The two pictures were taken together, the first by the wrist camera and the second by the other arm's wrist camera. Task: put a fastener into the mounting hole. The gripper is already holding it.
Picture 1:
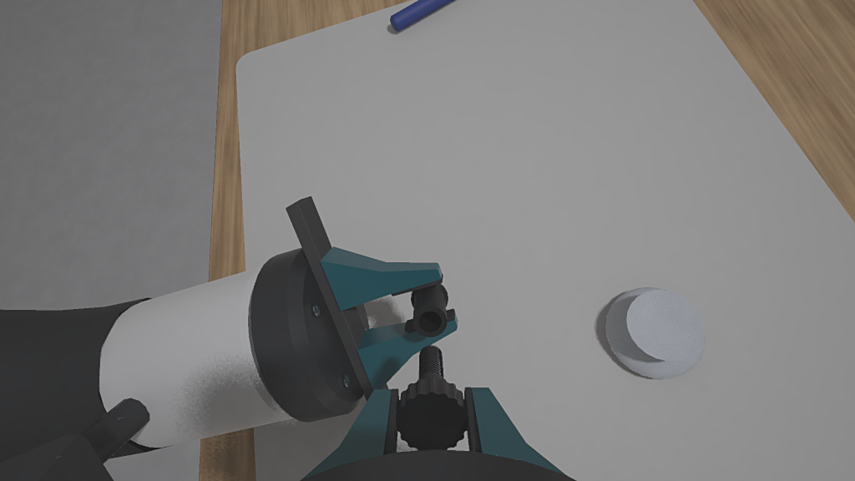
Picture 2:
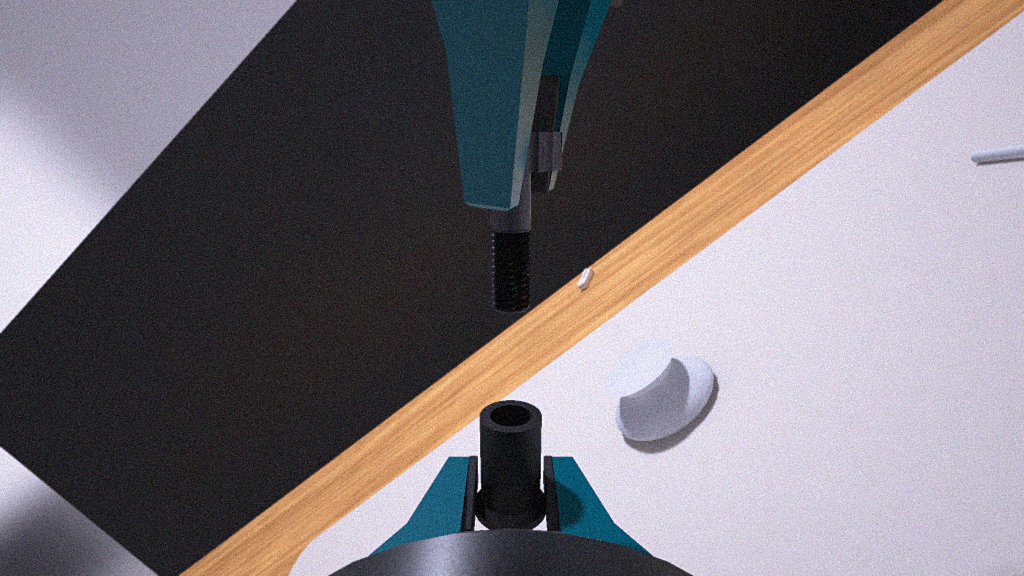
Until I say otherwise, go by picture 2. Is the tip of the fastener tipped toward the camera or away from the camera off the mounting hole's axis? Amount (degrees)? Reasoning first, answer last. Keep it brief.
Tip at (510, 307)
10 mm back along its center line: (510, 259)
If it were straight, that would be at (510, 259)
The difference has a component of 0.0 px toward the camera
At about 1.18 px/mm, that's 0.0 / 1.18 = 0.0 mm
Its tail end leans asin(0.0 / 10) = 0° that way
Final answer: 0 degrees
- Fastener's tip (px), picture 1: (430, 355)
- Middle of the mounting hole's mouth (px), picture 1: (430, 321)
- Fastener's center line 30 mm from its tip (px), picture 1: (432, 413)
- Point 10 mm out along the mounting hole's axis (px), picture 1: (430, 334)
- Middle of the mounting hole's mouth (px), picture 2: (510, 415)
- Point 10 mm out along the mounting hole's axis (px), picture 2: (510, 373)
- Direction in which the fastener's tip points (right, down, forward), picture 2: [0.00, 0.96, 0.29]
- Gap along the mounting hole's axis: 24.7 mm
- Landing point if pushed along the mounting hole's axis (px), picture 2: (510, 415)
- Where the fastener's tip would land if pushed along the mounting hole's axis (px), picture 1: (430, 321)
